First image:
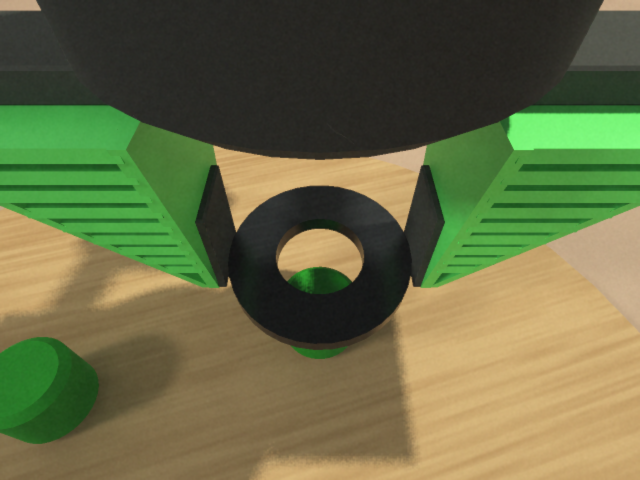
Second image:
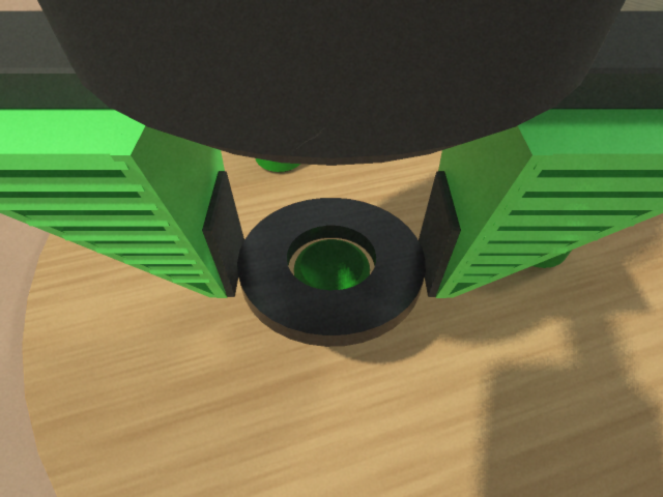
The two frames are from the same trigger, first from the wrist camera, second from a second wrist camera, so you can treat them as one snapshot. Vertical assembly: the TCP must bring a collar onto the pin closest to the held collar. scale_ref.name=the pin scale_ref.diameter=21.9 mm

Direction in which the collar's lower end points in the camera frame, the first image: [0.00, 0.55, 0.83]
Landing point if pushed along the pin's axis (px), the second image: (331, 281)
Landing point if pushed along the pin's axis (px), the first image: (320, 276)
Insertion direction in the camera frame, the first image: [0.00, 0.63, 0.78]
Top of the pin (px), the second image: (331, 264)
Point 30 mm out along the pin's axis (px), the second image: (332, 183)
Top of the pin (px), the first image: (319, 295)
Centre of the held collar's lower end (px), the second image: (331, 267)
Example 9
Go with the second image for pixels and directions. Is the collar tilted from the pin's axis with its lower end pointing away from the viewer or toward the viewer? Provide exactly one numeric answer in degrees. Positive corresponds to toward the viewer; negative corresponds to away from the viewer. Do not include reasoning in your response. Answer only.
5.6
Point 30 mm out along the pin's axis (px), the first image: (319, 221)
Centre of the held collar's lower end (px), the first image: (320, 263)
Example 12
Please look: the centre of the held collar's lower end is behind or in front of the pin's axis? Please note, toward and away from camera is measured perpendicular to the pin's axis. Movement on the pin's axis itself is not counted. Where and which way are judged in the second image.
In front
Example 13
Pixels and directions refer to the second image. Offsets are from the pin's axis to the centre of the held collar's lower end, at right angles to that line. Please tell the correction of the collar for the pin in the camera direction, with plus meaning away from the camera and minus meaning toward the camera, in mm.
+6.1 mm
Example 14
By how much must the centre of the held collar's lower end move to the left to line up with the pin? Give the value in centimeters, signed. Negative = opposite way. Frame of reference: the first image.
0.02
